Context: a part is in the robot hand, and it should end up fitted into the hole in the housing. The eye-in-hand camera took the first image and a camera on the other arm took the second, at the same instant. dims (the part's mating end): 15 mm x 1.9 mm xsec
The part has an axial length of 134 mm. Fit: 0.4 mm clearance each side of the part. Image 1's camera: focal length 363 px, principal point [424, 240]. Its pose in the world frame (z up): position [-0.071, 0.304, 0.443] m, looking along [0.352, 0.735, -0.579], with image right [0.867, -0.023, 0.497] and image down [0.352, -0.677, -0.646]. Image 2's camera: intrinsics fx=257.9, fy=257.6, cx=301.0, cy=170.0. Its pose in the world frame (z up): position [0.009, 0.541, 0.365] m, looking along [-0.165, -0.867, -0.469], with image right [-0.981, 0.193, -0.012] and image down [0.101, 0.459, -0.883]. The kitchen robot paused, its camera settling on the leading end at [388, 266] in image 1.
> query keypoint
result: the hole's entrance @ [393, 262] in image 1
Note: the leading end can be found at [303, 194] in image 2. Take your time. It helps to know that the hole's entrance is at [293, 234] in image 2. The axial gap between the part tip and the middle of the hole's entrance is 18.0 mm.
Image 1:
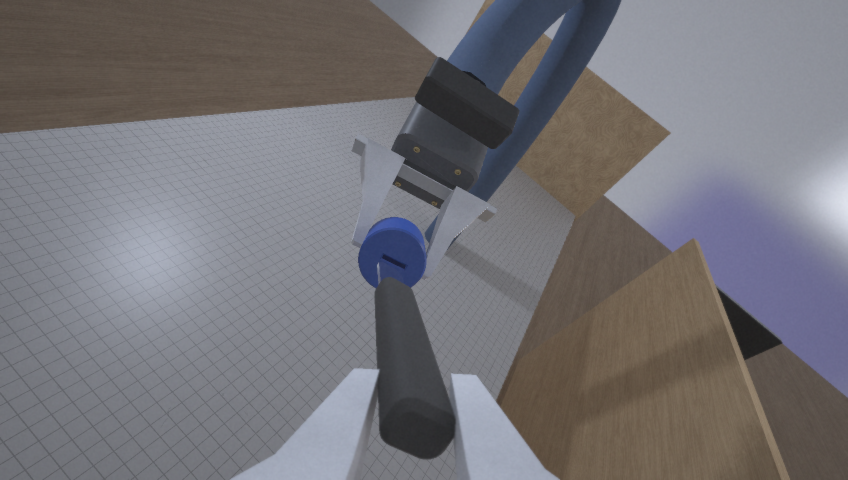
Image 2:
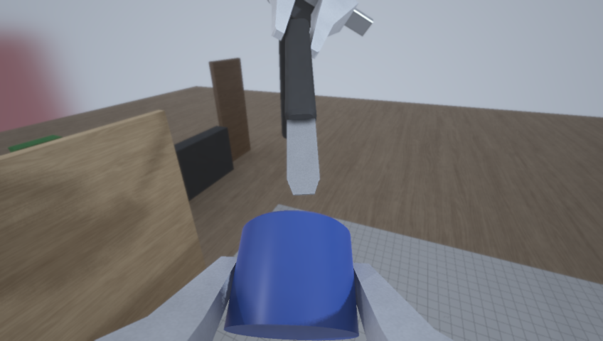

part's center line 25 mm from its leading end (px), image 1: [391, 279]
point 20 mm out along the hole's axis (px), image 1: [392, 273]
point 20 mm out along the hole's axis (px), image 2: [296, 192]
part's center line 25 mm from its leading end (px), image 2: [302, 148]
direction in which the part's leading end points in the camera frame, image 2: [0.03, 0.85, -0.53]
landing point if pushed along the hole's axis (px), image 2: [302, 232]
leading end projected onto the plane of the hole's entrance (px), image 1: [390, 256]

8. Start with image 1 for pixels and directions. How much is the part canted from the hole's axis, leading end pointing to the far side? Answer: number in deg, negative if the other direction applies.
4

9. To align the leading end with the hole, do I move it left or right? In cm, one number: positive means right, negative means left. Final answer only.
0.3

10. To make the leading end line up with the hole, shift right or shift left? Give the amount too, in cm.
0.3 cm right

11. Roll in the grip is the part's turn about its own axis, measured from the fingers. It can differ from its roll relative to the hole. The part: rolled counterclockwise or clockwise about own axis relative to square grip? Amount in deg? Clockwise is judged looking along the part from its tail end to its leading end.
29° clockwise

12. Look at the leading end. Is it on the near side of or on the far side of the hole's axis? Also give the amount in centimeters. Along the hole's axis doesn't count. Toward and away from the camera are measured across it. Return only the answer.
0.3 cm to the near side

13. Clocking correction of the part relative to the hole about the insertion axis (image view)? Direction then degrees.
CCW 5 deg
